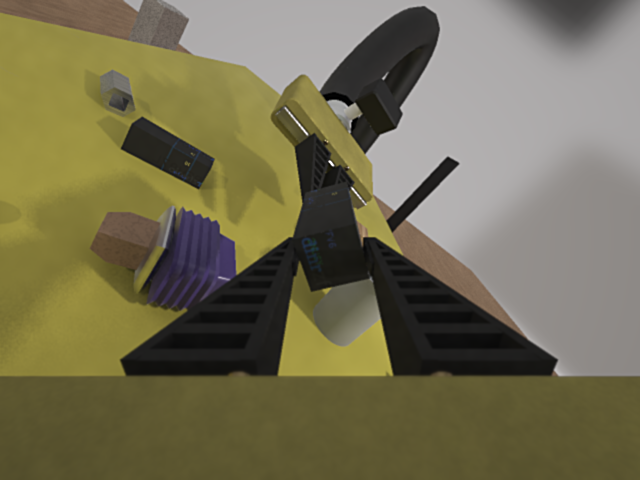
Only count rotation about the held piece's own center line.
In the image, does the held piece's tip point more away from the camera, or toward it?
Away

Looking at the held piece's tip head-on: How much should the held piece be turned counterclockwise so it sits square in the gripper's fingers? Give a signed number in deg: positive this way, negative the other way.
16
